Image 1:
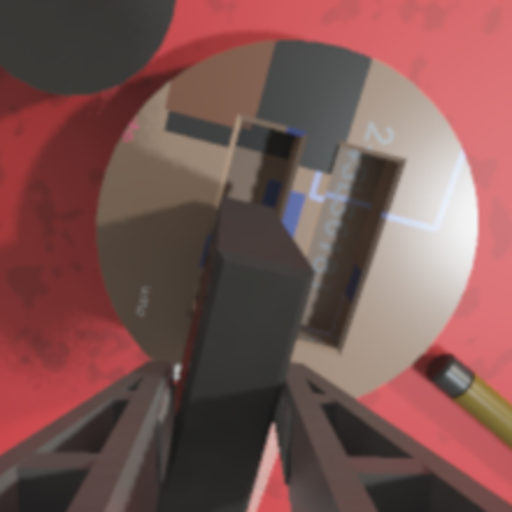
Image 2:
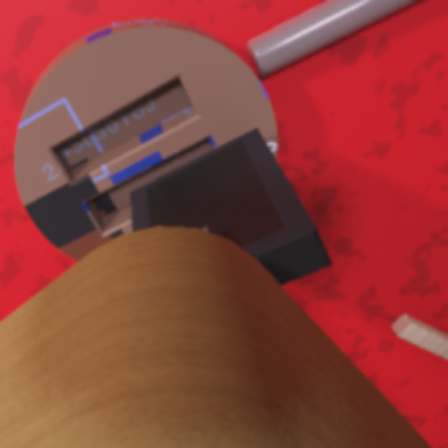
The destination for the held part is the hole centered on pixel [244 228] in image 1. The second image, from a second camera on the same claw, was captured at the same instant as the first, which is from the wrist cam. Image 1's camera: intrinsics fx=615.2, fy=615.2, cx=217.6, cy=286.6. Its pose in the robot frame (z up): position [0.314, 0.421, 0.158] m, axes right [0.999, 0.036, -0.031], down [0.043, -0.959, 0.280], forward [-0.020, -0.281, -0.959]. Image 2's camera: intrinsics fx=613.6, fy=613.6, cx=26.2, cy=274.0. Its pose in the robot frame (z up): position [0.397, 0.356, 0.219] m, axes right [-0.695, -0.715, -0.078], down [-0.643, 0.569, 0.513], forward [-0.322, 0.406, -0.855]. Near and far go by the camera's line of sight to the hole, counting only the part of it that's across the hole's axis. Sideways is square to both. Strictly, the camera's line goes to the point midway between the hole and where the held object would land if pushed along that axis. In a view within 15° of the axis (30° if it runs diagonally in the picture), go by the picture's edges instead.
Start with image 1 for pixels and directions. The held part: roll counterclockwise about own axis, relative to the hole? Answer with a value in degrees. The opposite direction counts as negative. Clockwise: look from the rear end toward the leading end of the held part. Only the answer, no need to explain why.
+1
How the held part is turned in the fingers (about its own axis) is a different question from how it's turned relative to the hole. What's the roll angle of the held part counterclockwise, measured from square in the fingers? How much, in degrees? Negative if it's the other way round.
-13
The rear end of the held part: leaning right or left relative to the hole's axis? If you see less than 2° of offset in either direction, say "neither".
neither
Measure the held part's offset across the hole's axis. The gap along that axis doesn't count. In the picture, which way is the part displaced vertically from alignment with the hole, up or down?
Down
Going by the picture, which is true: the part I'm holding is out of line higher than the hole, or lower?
lower
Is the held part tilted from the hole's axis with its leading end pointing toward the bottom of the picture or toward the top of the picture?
down
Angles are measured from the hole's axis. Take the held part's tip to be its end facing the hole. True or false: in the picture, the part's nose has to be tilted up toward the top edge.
True
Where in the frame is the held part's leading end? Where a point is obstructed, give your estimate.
[223, 294]
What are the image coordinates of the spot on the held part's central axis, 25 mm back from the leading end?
[223, 326]
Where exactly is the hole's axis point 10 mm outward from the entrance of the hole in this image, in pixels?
[244, 237]
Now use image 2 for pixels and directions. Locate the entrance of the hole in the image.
[153, 188]
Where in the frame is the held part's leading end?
[198, 174]
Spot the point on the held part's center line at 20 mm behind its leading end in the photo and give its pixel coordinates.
[205, 199]
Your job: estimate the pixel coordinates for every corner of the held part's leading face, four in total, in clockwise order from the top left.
[134, 191], [254, 130], [266, 155], [147, 214]
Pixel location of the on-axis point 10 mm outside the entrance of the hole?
[156, 200]
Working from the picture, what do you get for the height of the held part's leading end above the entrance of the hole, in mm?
4.1
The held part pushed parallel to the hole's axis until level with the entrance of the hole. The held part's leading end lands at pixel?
[196, 169]
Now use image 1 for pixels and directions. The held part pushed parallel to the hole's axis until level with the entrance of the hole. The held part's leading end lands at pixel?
[223, 289]
